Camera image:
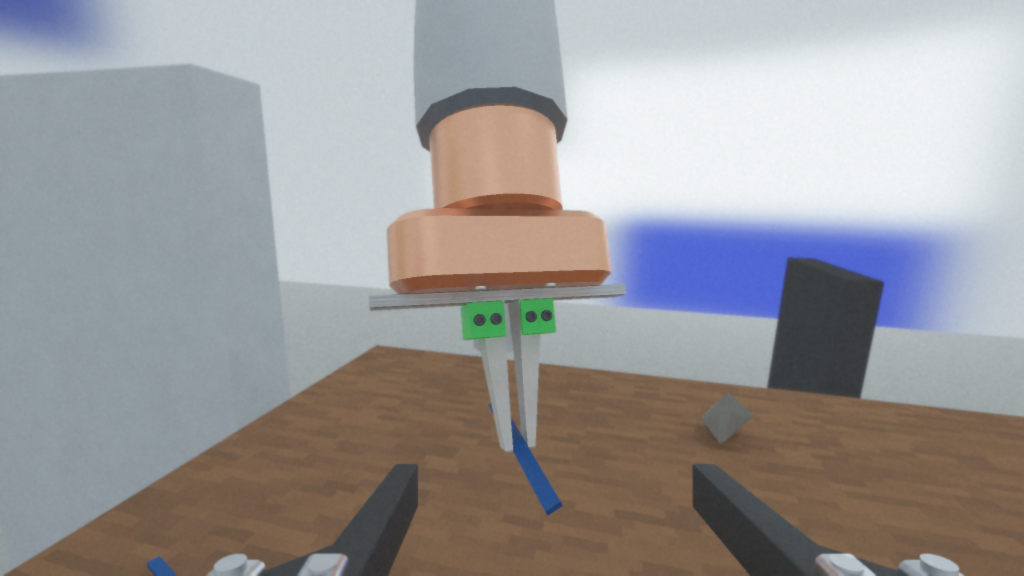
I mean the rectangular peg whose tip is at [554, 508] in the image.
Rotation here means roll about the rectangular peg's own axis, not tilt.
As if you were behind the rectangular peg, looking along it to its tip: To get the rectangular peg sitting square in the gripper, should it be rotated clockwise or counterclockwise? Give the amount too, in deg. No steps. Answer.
27° counterclockwise

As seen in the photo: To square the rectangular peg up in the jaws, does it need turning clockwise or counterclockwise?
Clockwise

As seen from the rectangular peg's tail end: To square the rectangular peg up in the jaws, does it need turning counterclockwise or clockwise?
Counterclockwise

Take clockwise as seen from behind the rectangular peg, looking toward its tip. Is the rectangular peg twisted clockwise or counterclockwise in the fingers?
Clockwise
